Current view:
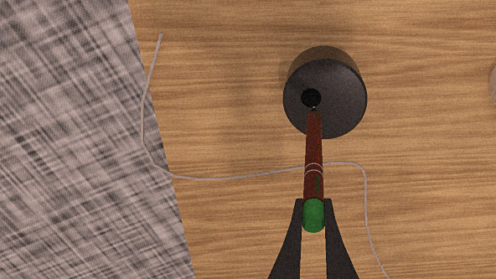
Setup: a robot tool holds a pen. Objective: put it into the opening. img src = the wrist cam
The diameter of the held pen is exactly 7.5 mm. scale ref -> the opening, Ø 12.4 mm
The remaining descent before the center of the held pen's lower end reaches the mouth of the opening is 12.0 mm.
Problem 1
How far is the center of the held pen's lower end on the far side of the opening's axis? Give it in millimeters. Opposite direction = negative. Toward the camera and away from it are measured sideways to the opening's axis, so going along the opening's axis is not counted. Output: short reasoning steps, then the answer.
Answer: Leading end at (313, 106), opening at (311, 98)
Gap along the axis ≈ 12.0 mm
Pushed straight in, it lands at (314, 100)
Its miss has a component of 1.9 px away from the camera
Scale that way ≈ 1.56 px/mm
Offset = 1.9 / 1.56 = 1.2 mm
Answer: 1.2

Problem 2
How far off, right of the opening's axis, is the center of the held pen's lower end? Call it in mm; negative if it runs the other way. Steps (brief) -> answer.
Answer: Leading end at (313, 106), opening at (311, 98)
Gap along the axis ≈ 12.0 mm
Pushed straight in, it lands at (314, 100)
Its miss has a component of 2.9 px right
Scale that way ≈ 1.65 px/mm
Offset = 2.9 / 1.65 = 1.8 mm
Answer: 1.8
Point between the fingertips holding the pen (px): (313, 202)
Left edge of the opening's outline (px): (300, 97)
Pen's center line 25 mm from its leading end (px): (313, 123)
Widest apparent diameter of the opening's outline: 20 px
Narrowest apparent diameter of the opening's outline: 19 px
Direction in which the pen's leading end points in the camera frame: [-0.08, -0.43, 0.90]
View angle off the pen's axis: 20°
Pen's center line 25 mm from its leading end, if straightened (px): (313, 123)
